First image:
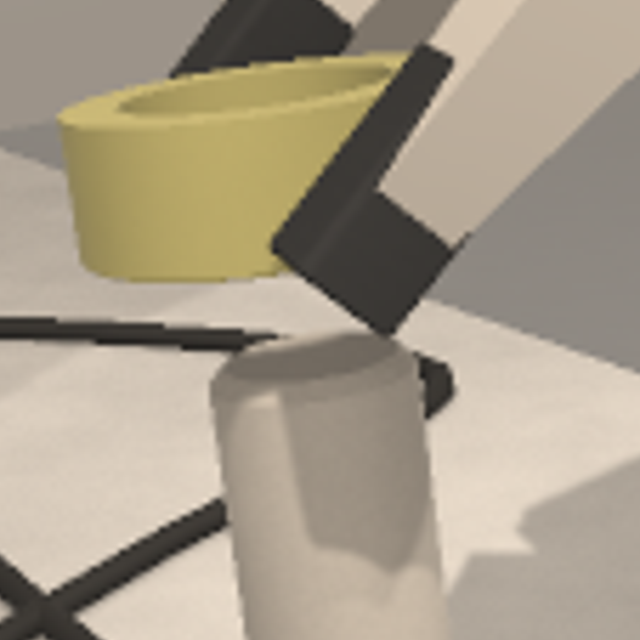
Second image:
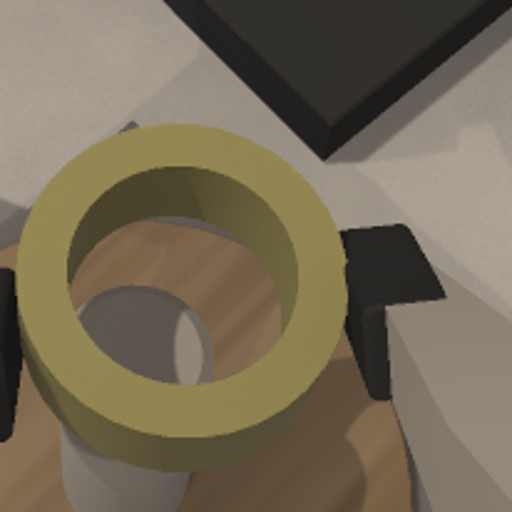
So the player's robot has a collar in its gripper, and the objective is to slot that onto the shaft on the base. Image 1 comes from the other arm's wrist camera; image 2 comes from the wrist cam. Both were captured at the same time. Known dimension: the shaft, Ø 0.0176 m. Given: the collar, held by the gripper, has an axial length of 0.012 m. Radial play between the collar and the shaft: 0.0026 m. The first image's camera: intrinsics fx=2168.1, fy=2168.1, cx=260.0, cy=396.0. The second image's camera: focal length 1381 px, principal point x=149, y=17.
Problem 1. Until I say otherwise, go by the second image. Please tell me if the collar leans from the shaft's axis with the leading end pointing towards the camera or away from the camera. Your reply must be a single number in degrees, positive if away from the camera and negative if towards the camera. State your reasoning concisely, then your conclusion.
If it were straight, the collar would be seen about 21° from end-on
It's seen about 21° from end-on
Its rear end leans 21 - 21 = 0°
Answer: 0

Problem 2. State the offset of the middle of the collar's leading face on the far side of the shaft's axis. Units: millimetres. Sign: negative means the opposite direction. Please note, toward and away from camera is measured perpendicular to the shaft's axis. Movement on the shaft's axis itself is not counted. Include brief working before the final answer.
The second image: leading end at x=173, y=315, shaft at x=136, y=354
The first image: leading end at x=275, y=235, shaft at x=310, y=355
Let g be the gap along the axis, d the offset away from the second image's camera, and s the offset to the right in the second image
s ≈ 3.5 mm
In the second image it looks 4.4 mm out along the axis: 0.33 g + 0.94 d - 0.03 s = 4.4
In the first image it looks 10.3 mm out along the axis: 0.96 g - 0.02 d + 0.27 s = 10.3
Solving: g = 9.8 mm, d = 1.4 mm
Answer: 1.4

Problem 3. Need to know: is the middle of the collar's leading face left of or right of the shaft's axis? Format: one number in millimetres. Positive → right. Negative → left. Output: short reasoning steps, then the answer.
Leading end at x=173, y=315, shaft at x=136, y=354
Gap along the axis ≈ 9.7 mm
Pushed straight on, it lands at x=169, y=347
Its miss has a component of 31.9 px right
Scale that way ≈ 9.02 px/mm
Offset = 31.9 / 9.02 = 3.5 mm
Answer: 3.5

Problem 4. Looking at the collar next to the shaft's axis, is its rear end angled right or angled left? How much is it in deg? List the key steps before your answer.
Leading end at x=173, y=315
10 mm back along its center line: x=181, y=279
If it were straight, that would be at x=179, y=278
The difference has a component of 2.0 px right
At about 10.09 px/mm, that's 2.0 / 10.09 = 0.2 mm
Its rear end leans asin(0.2 / 10) = 1° that way, so its leading end points left
Answer: Right, 1°

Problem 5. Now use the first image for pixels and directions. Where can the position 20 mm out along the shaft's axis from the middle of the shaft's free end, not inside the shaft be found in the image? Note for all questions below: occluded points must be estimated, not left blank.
x=278, y=117

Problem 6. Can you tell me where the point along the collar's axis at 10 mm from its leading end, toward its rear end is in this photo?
x=259, y=116

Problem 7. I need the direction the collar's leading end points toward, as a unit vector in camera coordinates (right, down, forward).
[0.13, 0.96, 0.26]

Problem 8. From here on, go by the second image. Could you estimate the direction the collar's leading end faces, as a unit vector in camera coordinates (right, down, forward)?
[-0.06, 0.54, 0.84]

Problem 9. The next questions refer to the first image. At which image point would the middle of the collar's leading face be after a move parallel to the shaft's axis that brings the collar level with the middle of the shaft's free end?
x=290, y=347
